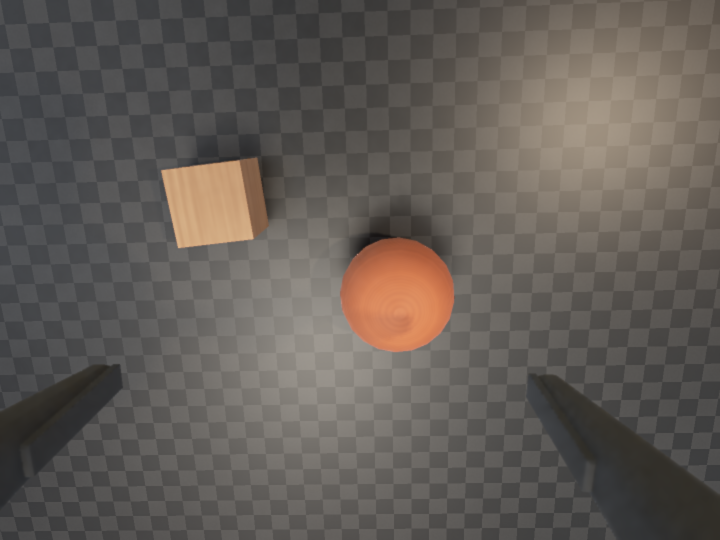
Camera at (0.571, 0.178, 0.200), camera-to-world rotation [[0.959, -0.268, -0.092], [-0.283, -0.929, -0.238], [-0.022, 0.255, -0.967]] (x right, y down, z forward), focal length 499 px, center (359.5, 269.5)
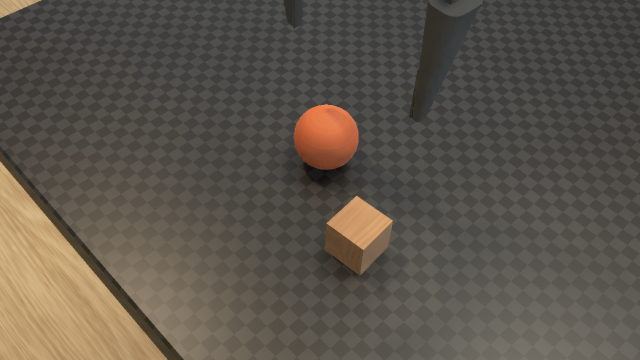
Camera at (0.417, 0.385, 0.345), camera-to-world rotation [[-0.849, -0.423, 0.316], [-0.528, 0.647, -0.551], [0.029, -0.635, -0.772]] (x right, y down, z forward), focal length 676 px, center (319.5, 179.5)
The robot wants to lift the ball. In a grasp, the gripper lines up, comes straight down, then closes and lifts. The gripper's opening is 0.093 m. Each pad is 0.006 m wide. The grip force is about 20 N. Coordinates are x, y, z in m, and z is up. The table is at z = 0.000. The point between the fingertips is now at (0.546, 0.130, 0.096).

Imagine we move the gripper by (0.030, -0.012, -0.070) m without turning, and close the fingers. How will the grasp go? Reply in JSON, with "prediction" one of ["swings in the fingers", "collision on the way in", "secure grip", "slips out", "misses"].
{"prediction": "secure grip"}
